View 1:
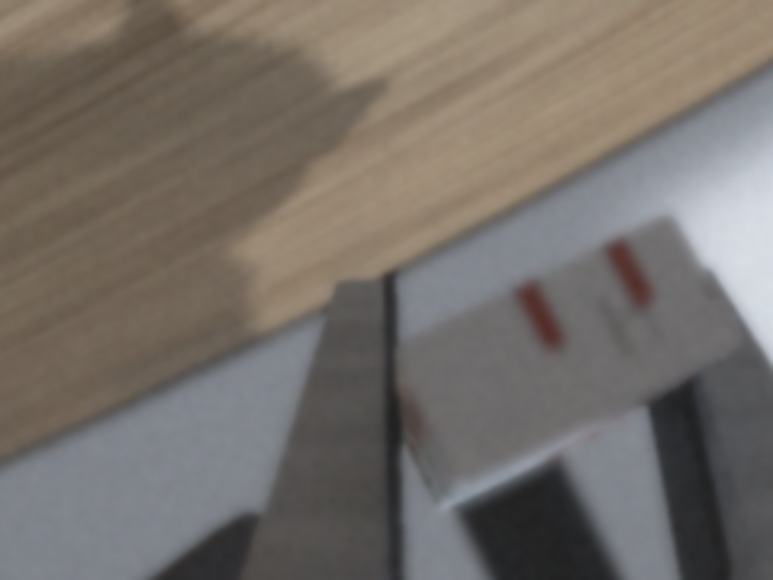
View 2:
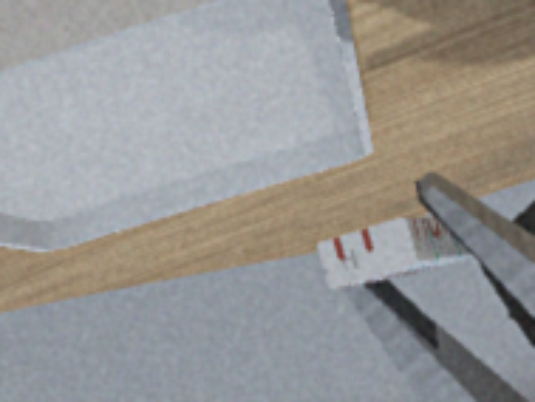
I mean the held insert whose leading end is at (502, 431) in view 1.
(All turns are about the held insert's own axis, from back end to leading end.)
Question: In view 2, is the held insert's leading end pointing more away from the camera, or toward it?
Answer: toward

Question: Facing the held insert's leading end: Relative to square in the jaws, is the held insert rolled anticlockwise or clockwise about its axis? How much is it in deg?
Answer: clockwise, 24 degrees

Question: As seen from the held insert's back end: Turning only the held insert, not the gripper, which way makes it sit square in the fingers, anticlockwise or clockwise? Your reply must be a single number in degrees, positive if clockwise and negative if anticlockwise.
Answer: 24

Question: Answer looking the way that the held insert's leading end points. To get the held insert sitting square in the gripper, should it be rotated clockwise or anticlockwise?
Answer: clockwise
